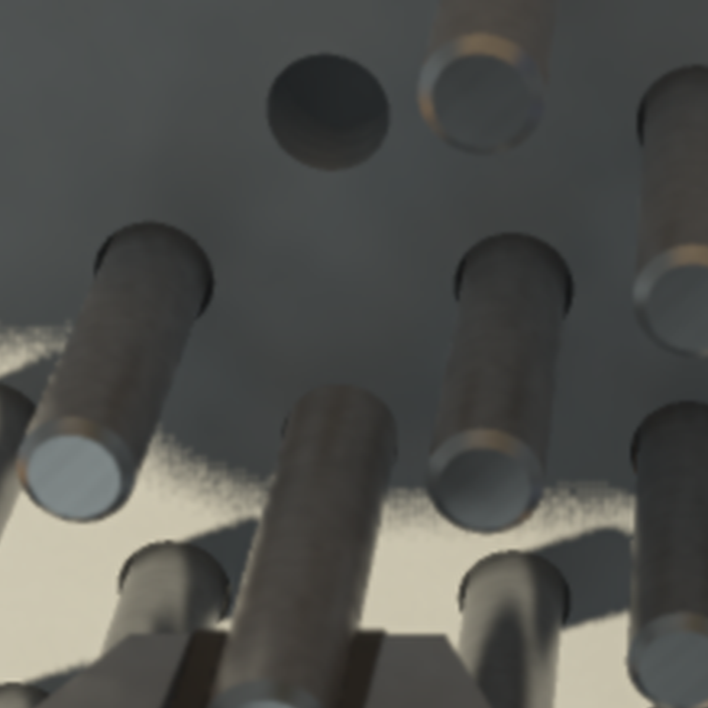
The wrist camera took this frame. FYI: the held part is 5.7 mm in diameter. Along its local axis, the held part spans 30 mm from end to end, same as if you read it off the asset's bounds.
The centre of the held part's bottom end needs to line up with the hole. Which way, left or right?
Left
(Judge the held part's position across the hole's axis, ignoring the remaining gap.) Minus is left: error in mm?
5.1 mm
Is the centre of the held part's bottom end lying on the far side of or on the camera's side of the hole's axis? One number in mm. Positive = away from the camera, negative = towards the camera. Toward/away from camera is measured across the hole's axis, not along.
11.3
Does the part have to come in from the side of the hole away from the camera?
Yes
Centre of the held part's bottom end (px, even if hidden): (343, 428)
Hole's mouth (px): (328, 112)
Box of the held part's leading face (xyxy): [301, 390, 386, 466]
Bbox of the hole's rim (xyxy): [266, 54, 389, 170]
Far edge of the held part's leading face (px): (333, 464)
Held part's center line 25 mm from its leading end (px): (282, 681)
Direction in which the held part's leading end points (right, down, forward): [0.00, -0.50, 0.87]
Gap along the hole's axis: 12.7 mm
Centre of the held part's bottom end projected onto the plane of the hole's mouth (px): (368, 325)
